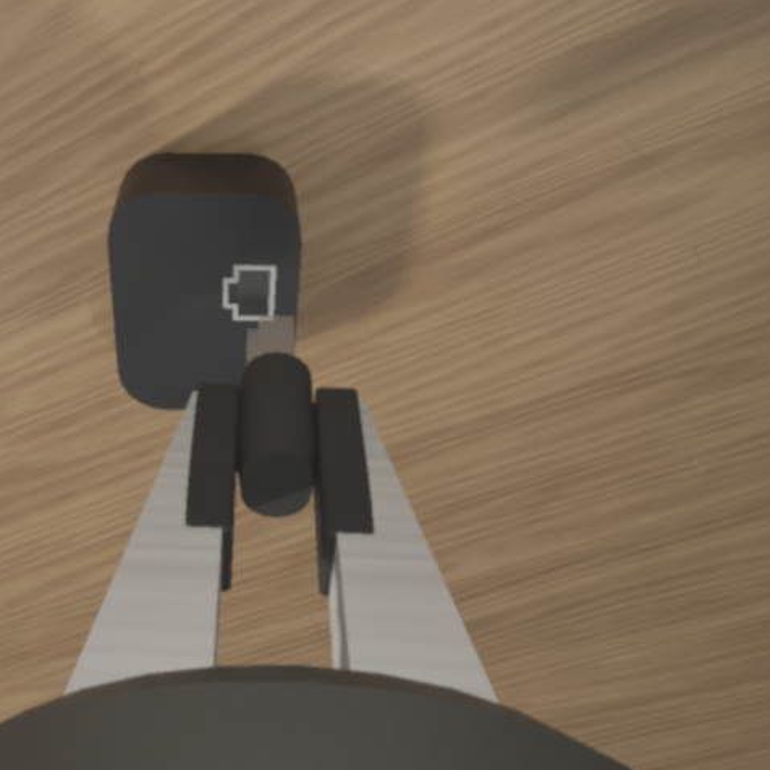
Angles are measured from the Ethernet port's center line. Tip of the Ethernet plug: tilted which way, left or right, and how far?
2° to the right

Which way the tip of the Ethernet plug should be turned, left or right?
It should be turned to the left.

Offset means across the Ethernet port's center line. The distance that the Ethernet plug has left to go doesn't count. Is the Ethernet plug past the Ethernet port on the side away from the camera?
No

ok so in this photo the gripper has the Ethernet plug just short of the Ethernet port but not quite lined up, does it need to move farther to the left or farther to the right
farther to the left

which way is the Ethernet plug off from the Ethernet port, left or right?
right
